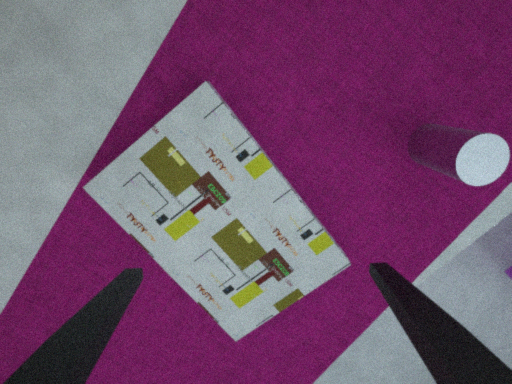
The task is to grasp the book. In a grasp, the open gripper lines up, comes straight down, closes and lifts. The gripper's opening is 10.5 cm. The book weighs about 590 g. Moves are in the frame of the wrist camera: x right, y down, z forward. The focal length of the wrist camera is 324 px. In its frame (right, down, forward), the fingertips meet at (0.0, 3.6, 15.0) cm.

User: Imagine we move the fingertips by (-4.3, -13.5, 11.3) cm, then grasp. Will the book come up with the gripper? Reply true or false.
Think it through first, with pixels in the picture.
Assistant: Open fingertips: (138, 70) and (267, 68)
Their height above the table: 2.3 cm
Way in: clear.
Between the pads: nothing. They close 0.7 cm to the side of it.
Answer: false
